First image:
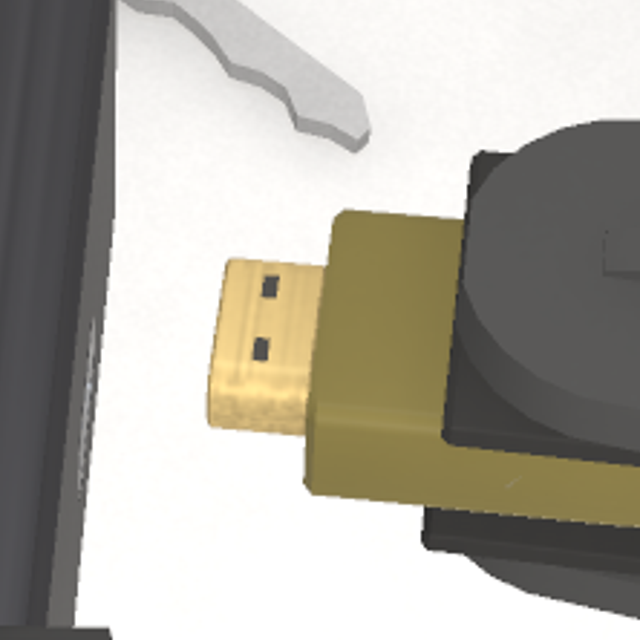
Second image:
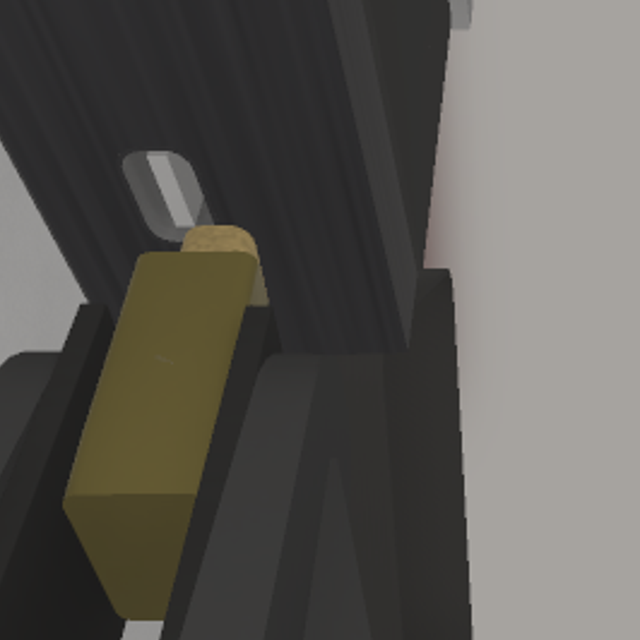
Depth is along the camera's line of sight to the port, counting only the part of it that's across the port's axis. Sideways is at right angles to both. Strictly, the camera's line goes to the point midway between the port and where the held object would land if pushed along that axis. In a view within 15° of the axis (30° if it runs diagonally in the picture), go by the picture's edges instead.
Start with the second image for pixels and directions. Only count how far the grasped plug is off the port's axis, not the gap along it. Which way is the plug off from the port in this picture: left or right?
right

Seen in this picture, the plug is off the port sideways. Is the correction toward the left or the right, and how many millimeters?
Toward the left, 7 mm

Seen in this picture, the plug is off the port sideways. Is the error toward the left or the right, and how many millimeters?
Toward the right, 7 mm

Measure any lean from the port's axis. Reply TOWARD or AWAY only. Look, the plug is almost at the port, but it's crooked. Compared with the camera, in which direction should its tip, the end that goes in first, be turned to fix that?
TOWARD

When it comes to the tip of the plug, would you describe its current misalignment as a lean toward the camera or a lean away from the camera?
Away

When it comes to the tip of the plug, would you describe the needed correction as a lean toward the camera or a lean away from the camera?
Toward

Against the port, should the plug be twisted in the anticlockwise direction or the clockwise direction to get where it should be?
anticlockwise

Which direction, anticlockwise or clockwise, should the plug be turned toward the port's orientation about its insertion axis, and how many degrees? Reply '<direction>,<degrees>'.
anticlockwise,4
